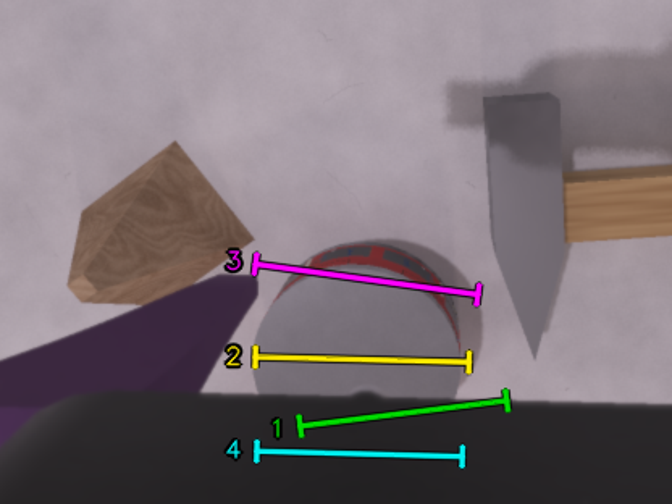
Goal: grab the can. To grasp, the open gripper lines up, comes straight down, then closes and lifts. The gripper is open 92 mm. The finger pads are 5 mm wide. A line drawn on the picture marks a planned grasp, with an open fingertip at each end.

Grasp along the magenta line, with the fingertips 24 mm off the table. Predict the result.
It slips out as the fingers close.
